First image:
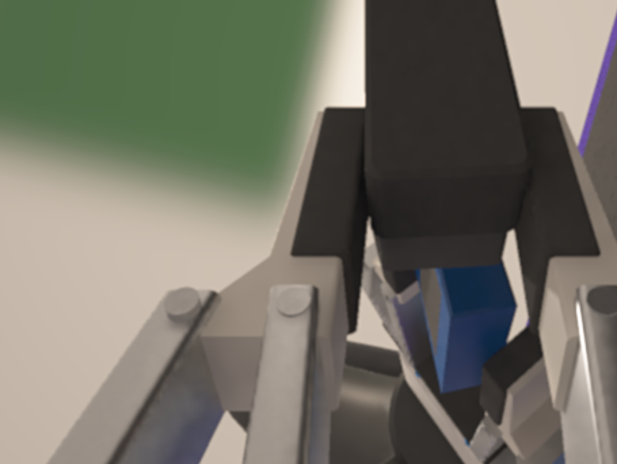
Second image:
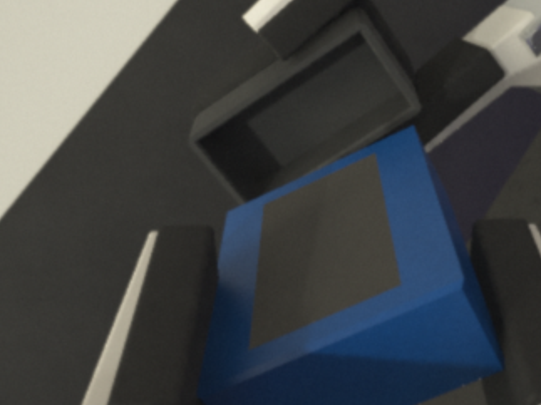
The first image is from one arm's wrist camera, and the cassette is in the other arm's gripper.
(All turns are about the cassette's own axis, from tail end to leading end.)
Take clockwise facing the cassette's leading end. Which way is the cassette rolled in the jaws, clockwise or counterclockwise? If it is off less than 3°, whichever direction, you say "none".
Clockwise
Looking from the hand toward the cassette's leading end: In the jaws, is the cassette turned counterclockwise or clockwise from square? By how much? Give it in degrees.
Counterclockwise, 26°
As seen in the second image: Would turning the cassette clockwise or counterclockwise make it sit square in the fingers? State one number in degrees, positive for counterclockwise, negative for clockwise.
-26
